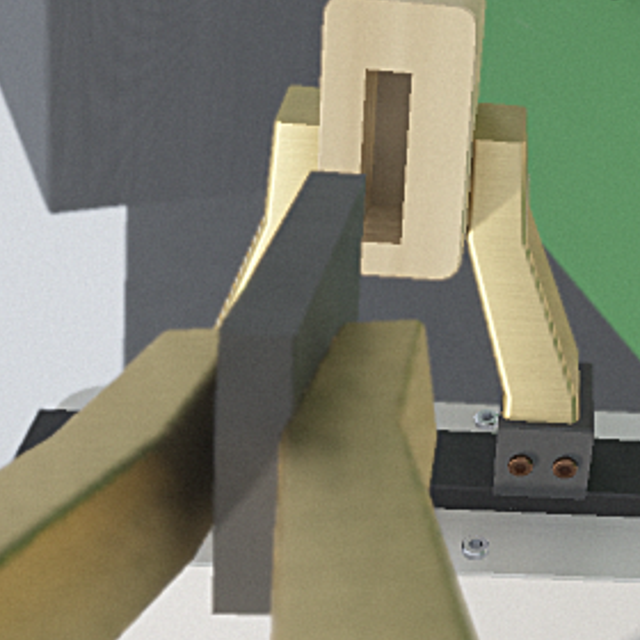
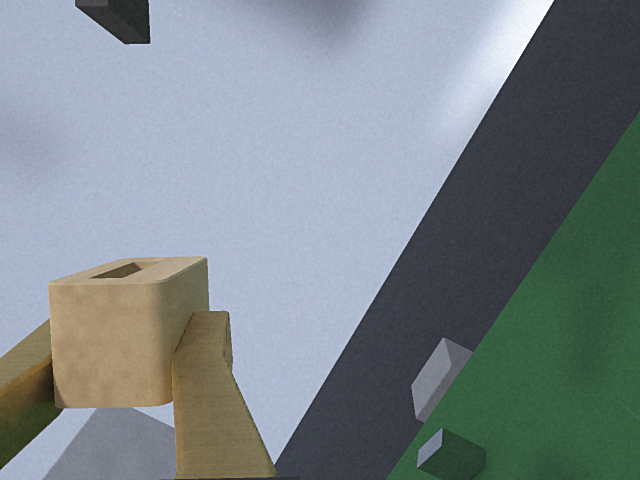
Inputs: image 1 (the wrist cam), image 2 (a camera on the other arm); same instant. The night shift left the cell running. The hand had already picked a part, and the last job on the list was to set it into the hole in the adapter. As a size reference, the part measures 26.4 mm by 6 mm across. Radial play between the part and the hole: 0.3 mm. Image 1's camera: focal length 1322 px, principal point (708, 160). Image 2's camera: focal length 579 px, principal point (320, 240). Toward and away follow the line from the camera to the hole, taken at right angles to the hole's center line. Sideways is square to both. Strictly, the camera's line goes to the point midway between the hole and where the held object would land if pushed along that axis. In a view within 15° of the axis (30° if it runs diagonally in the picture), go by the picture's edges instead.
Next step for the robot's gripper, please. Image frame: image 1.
It's lined up and straight, so slide it straight in.
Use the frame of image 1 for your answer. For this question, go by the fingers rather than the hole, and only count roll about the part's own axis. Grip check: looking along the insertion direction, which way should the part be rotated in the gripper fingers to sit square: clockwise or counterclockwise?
Counterclockwise
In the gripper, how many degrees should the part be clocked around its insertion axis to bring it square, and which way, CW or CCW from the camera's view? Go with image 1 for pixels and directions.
9.4° CCW
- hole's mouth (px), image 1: (383, 158)
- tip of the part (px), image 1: (333, 281)
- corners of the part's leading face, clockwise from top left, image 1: (311, 169), (366, 173), (354, 387), (301, 384)
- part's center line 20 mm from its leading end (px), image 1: (303, 355)
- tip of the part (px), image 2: (117, 27)
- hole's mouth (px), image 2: (128, 269)
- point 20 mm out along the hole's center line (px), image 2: (124, 174)
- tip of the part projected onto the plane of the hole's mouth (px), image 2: (128, 269)
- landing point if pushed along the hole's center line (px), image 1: (383, 158)
